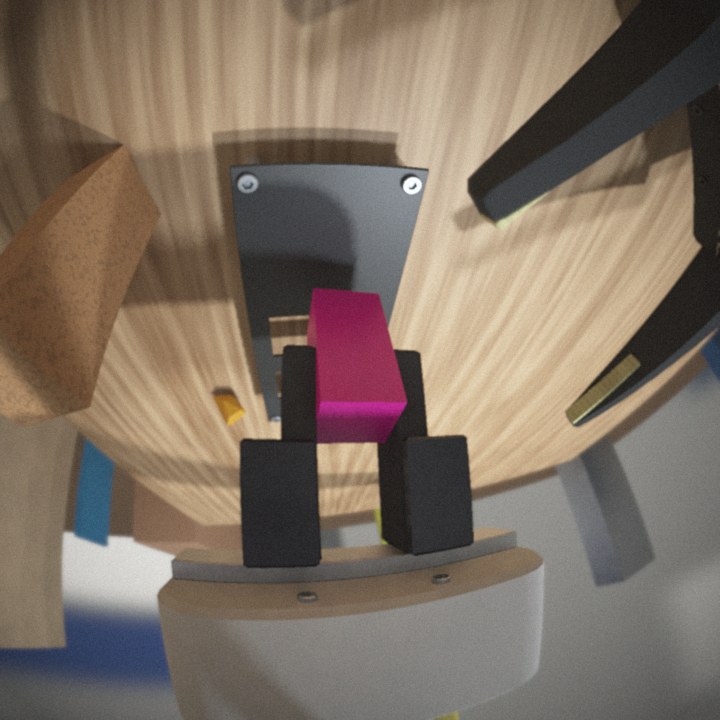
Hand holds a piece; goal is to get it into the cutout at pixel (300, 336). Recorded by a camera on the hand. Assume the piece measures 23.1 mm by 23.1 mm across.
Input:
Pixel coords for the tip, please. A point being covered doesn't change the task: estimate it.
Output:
[341, 315]

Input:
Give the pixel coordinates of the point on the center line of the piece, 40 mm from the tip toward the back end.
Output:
[354, 407]

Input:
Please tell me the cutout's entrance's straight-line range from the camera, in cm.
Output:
15.7 cm

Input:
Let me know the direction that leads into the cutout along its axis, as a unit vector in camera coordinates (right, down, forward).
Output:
[-0.18, -0.79, 0.58]

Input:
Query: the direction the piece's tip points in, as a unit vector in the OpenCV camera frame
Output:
[-0.13, -0.76, 0.64]

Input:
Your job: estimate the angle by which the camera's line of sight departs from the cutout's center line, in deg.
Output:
49°

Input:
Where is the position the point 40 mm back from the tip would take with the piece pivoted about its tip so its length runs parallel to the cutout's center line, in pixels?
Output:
[361, 410]

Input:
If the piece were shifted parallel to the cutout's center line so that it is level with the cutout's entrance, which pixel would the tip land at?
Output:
[335, 289]

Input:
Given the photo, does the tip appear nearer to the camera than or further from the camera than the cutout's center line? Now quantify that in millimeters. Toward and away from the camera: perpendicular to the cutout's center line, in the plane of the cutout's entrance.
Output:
Nearer, 25 mm

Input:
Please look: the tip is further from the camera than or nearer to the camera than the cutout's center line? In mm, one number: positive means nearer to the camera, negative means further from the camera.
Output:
+25

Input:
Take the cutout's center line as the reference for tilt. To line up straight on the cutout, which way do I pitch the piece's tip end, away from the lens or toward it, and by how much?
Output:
Toward the lens, 4°

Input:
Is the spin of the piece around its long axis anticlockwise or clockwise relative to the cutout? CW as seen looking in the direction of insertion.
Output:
Clockwise

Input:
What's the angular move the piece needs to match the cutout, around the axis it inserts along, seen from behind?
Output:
6 degrees counterclockwise

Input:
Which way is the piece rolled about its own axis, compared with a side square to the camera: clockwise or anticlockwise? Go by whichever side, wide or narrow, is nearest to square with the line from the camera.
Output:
Clockwise
